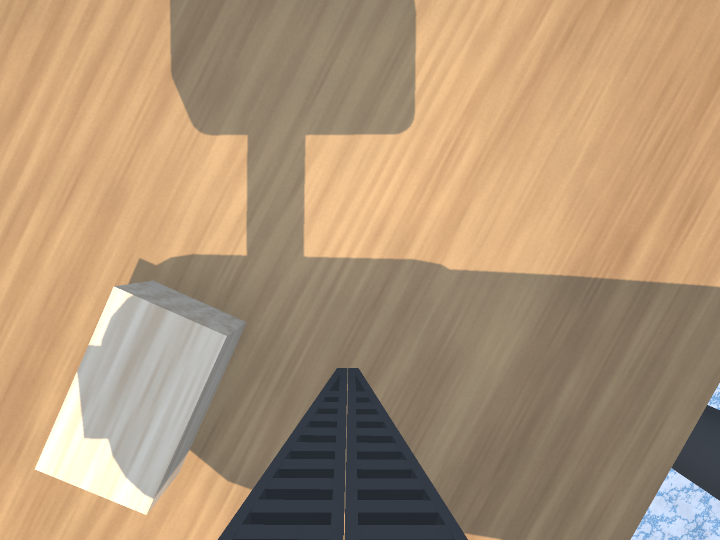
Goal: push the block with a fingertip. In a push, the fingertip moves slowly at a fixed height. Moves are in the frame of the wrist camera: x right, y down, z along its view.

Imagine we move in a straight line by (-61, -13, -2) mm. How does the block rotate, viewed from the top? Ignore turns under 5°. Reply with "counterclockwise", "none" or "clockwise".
counterclockwise

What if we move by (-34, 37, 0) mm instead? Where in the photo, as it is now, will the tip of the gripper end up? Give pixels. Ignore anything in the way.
(234, 498)

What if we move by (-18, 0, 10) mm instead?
(294, 366)
